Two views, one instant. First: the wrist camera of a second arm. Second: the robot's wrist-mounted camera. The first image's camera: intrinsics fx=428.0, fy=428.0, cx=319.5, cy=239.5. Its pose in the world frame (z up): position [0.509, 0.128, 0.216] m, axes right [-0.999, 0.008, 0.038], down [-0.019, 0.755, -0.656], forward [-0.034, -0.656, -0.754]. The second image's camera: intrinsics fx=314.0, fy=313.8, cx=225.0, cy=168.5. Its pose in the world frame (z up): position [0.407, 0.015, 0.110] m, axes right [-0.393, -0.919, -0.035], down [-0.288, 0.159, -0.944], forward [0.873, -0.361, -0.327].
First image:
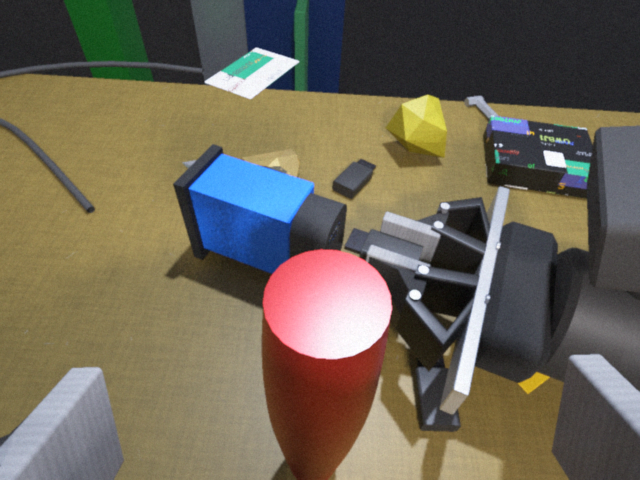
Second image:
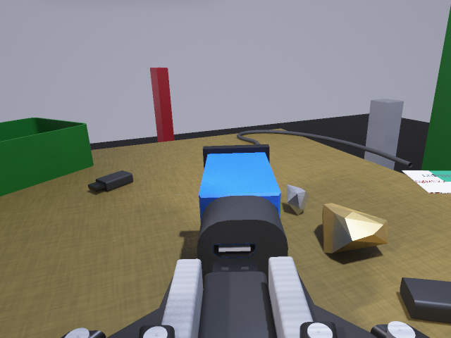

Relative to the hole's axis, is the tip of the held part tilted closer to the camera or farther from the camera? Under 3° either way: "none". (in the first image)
none
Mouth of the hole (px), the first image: (334, 234)
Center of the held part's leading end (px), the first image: (348, 239)
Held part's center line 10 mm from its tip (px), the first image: (366, 245)
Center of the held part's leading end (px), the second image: (234, 265)
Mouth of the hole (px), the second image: (234, 251)
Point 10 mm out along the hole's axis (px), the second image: (235, 268)
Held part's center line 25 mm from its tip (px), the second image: (236, 327)
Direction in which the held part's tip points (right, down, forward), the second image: [0.01, -0.33, 0.94]
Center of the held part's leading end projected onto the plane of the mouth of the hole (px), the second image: (234, 251)
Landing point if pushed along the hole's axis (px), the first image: (334, 234)
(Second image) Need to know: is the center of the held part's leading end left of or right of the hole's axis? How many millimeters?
0.0 mm
